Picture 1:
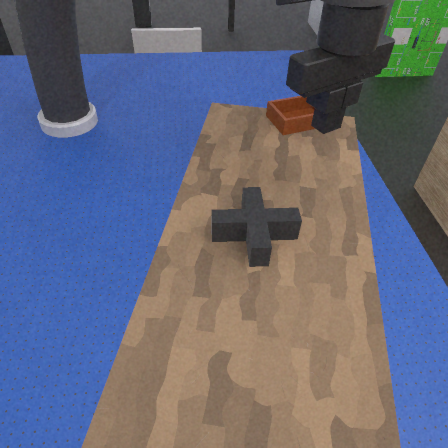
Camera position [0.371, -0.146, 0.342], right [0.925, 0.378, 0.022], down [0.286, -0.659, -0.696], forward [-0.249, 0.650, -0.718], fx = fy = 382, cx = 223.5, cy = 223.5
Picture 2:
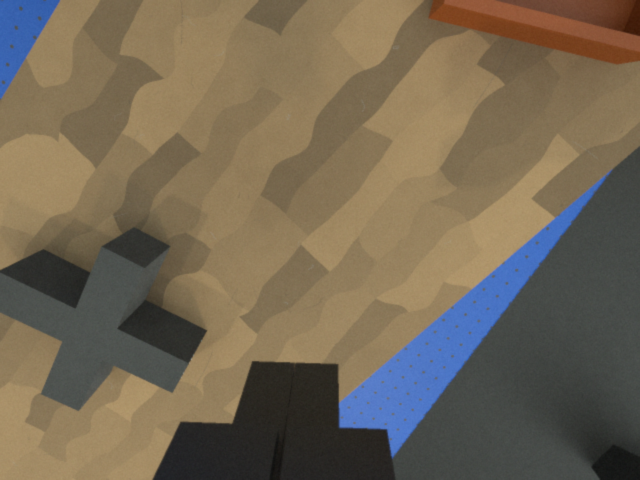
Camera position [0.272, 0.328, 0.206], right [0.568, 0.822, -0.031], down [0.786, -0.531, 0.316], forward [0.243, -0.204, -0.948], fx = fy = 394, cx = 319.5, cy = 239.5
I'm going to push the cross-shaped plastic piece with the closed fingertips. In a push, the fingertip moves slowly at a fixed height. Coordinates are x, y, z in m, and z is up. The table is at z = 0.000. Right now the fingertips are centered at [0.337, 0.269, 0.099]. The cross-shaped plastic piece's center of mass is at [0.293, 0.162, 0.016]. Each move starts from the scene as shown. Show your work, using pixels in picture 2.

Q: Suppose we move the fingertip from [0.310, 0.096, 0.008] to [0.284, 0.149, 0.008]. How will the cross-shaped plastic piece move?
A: Center of mass: [106, 319]
Path: [56, 385] to [87, 312]
Looking along the push, its line passes 0.013 m left of the center of mass.
Pushing on the left turns it clockwise.
Answer: It slides, and turns clockwise by about 10° (seen from above).

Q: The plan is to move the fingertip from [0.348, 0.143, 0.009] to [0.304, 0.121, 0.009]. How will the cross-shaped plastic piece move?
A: Center of mass: [106, 319]
Path: [152, 395] to [77, 360]
Looking along the push, its line passes 0.041 m left of the center of mass.
Pushing on the left turns it clockwise.
Answer: It slides, and turns clockwise by about 30° (seen from above).

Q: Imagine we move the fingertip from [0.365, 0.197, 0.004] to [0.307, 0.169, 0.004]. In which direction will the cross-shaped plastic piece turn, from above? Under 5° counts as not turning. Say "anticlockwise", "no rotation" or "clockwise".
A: Center of mass: [106, 319]
Path: [240, 369] to [143, 321]
The line of the push goes through the center of mass.
That leaves almost no lever to turn it.
Answer: no rotation

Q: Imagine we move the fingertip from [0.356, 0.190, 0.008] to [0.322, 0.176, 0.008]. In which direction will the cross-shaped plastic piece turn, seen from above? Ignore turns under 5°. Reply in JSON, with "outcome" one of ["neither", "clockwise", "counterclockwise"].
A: Center of mass: [106, 319]
Path: [221, 367] to [166, 337]
Looking along the push, its line passes 0.002 m right of the center of mass.
That leaves almost no lever to turn it.
Answer: {"outcome": "neither"}

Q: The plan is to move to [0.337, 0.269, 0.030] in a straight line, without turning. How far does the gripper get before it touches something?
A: Path of the gripper's tip: [295, 388] to [308, 294]
Height above the table: 0.099 m to 0.030 m
Nothing is in the way.
Answer: All the way
